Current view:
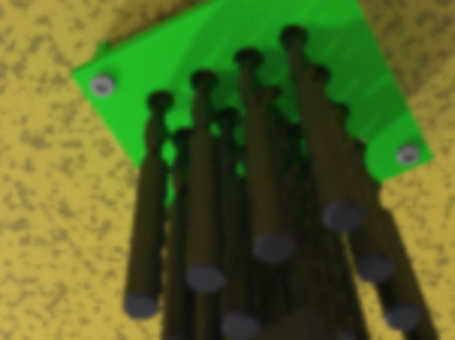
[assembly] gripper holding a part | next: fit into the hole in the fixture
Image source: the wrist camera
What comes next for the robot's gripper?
It's lined up and straight, so push it straight in.
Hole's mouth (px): [271, 97]
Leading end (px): [273, 112]
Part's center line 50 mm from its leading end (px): [305, 269]
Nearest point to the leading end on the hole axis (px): [273, 112]
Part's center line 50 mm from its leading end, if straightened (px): [301, 268]
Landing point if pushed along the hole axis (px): [271, 97]
